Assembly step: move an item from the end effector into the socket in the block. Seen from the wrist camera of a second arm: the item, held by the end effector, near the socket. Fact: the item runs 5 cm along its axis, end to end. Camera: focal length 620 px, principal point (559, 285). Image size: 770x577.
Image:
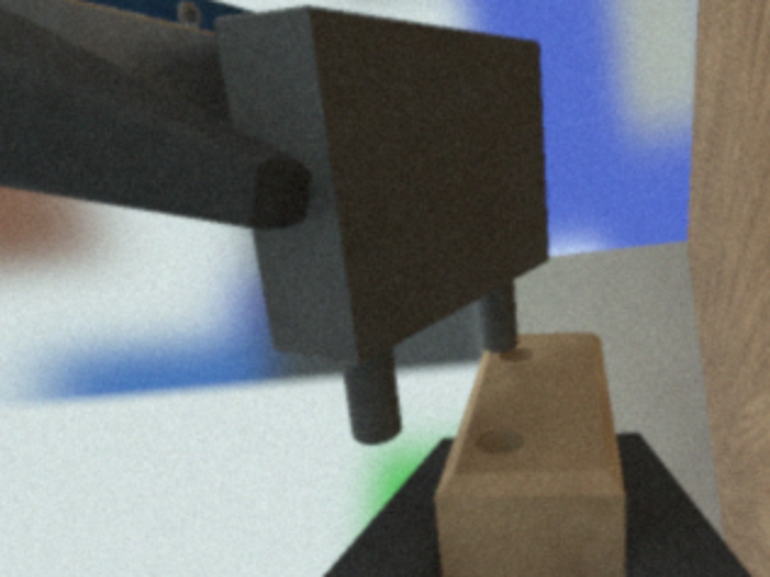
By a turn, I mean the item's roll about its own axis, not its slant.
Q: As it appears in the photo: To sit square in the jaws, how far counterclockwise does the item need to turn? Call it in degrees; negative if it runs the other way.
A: 1.4

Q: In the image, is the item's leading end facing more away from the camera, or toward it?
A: Away
